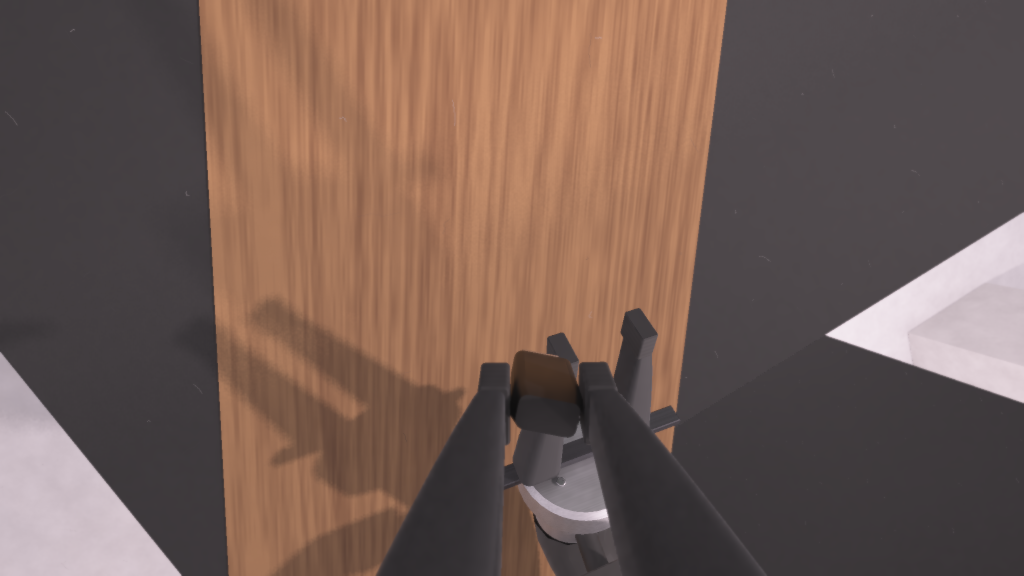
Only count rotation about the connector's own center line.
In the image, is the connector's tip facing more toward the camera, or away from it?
Away

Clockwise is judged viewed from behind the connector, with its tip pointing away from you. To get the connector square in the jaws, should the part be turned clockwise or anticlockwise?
Anticlockwise

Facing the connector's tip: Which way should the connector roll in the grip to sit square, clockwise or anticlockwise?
Clockwise
